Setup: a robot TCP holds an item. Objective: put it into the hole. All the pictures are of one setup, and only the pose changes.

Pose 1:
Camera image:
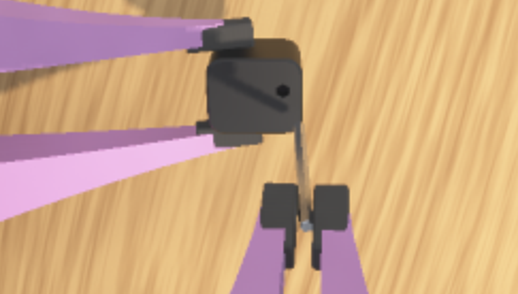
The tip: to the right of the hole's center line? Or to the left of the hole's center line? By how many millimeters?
right, 3.9 mm

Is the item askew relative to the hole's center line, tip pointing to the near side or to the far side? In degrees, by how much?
near side, 2 degrees

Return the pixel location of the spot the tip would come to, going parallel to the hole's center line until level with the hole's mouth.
(298, 116)

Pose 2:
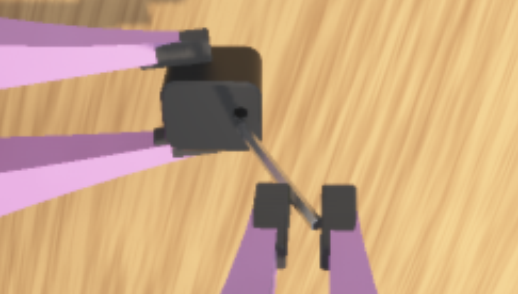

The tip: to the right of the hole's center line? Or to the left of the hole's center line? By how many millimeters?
right, 0.2 mm

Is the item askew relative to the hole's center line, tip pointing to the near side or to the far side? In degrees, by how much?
far side, 9 degrees

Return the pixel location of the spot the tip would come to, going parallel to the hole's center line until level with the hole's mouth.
(241, 125)

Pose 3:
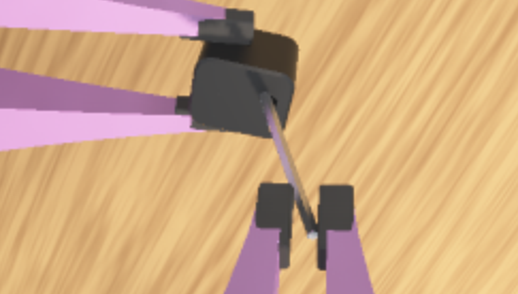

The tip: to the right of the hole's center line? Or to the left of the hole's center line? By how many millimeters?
left, 1.7 mm

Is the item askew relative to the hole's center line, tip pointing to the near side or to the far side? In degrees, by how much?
near side, 1 degree

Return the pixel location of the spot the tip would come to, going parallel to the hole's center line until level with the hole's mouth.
(264, 94)

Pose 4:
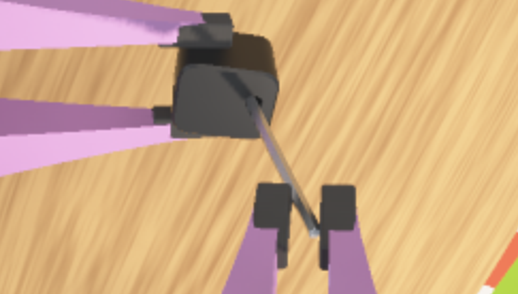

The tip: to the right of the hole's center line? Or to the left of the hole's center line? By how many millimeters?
left, 1.4 mm

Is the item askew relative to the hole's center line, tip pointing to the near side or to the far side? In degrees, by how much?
near side, 3 degrees

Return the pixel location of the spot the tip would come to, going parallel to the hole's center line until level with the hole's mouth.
(249, 98)

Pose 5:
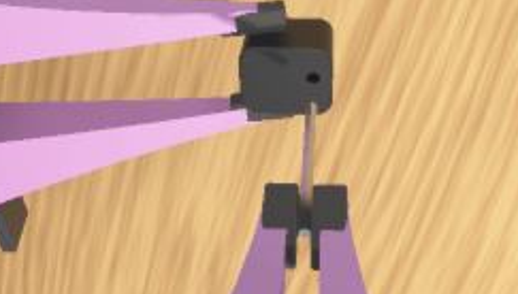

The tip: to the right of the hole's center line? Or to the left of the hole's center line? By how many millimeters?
0.0 mm

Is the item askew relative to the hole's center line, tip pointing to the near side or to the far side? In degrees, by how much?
0 degrees

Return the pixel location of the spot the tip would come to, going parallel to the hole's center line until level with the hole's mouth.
(313, 78)

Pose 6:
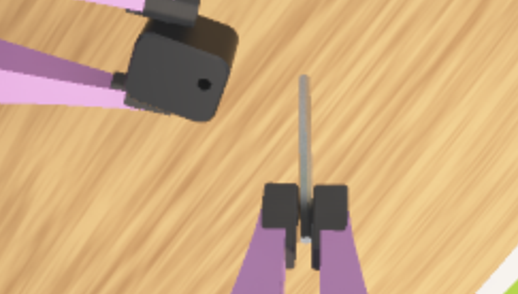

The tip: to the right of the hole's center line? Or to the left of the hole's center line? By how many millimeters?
right, 25.5 mm

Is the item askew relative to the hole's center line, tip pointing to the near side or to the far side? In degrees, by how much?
near side, 16 degrees

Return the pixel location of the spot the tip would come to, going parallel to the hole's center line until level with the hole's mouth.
(304, 71)

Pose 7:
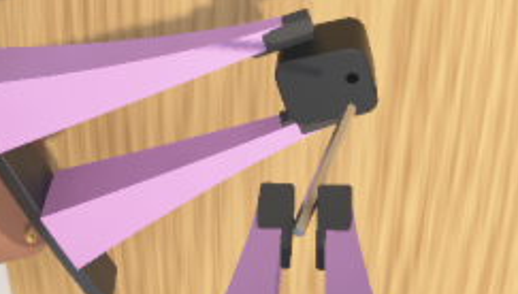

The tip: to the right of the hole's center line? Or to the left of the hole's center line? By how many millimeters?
left, 0.8 mm

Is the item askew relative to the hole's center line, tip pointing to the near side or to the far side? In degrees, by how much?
far side, 1 degree

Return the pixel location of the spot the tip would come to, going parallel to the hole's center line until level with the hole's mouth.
(349, 81)

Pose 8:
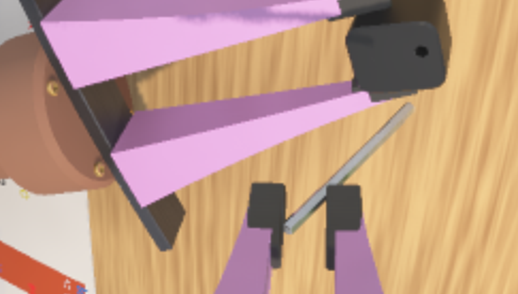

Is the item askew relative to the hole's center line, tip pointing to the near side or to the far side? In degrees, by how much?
near side, 9 degrees

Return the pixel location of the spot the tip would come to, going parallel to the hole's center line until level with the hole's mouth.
(420, 61)
